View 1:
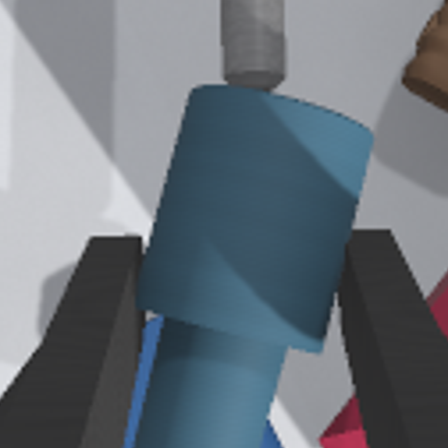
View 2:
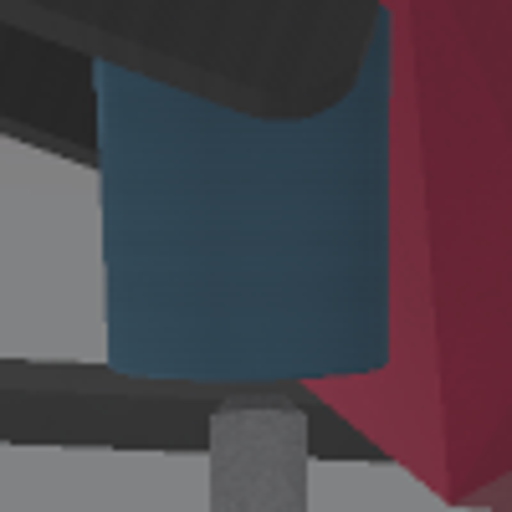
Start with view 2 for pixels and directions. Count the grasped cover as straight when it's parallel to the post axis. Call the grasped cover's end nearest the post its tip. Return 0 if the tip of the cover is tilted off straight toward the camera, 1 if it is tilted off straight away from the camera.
1
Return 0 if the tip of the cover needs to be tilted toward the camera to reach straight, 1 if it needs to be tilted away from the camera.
0
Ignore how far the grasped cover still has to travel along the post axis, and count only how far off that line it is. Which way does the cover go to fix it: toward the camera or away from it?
Toward the camera, 2.6 mm.
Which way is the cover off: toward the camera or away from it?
Away from the camera, 2.6 mm.
